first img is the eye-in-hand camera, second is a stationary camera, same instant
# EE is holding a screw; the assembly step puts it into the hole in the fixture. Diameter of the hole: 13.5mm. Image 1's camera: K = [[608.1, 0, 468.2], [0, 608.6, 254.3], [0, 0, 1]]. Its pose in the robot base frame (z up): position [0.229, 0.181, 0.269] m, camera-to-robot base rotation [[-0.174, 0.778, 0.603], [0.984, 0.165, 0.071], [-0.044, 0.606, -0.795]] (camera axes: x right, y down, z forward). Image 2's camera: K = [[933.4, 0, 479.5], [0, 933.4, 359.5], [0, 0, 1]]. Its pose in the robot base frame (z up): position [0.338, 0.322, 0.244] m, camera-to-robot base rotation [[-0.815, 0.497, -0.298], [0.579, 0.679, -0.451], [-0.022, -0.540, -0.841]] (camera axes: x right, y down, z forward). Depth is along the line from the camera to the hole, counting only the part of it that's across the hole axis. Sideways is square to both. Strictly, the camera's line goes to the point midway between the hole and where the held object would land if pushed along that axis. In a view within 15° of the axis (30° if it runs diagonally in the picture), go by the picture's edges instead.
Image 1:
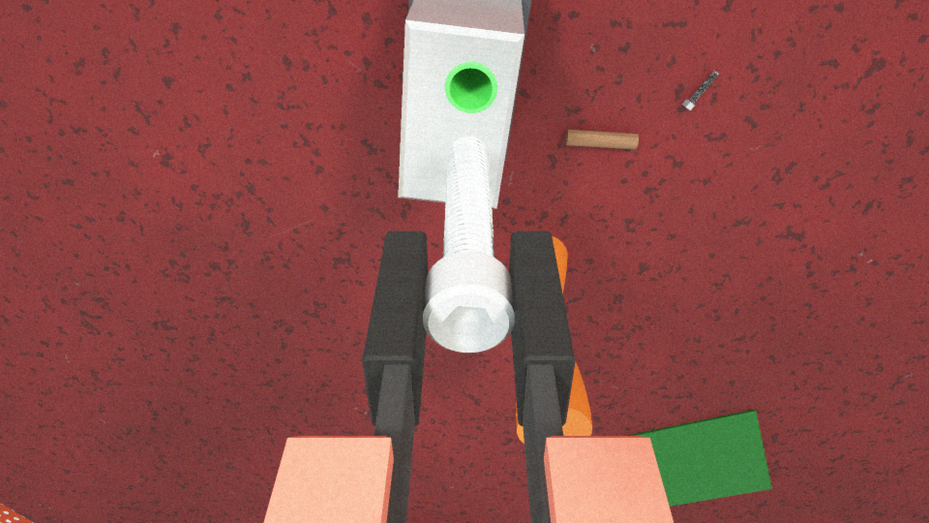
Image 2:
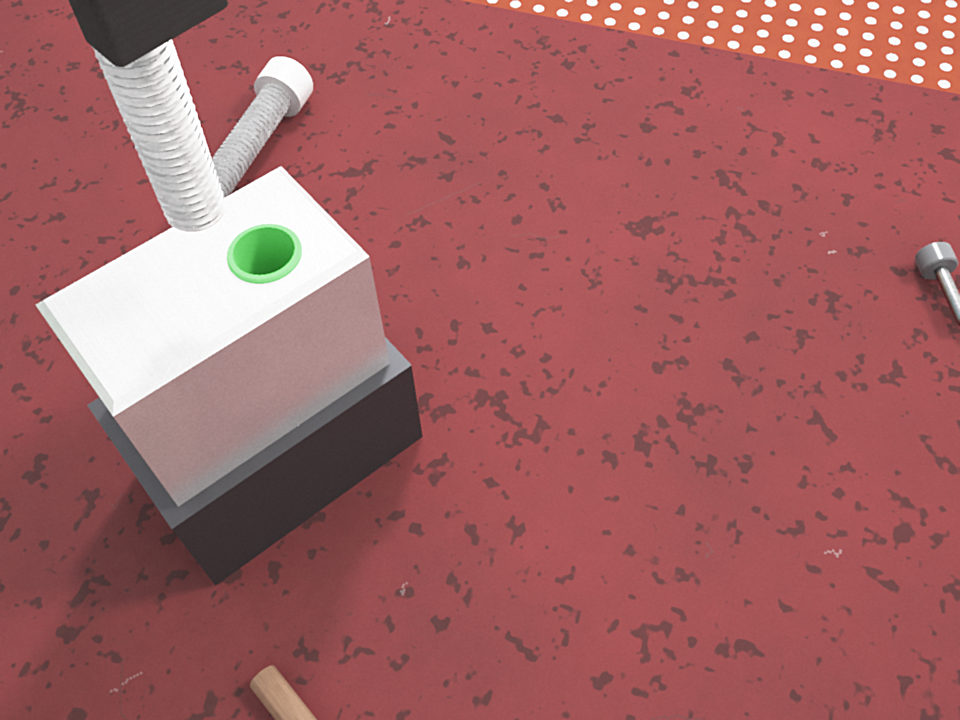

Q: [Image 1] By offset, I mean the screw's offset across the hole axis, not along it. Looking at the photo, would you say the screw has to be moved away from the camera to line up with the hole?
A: No
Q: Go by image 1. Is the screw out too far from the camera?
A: Yes
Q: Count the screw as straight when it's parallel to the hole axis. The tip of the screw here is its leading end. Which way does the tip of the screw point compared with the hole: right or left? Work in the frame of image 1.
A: Left
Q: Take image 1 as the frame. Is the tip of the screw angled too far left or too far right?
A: Too far left
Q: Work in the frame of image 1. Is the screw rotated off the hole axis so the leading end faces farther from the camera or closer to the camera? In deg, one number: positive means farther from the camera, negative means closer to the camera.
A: 0
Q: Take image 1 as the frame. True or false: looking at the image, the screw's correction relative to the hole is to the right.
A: False
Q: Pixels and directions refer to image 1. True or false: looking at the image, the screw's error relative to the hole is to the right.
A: True
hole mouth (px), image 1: (470, 89)
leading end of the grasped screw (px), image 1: (468, 153)
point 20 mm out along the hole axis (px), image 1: (468, 116)
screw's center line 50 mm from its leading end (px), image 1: (468, 256)
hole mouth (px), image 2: (263, 250)
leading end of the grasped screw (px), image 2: (196, 209)
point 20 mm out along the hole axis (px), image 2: (242, 186)
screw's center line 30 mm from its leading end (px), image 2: (151, 91)
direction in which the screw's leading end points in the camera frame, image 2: [-0.01, 0.52, 0.86]
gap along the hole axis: 22.1 mm
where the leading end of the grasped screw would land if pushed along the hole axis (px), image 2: (224, 279)
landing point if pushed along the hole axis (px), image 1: (471, 121)
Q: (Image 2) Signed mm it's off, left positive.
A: 9.9 mm
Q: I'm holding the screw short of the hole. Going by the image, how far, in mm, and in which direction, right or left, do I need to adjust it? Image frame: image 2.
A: 9.9 mm, right
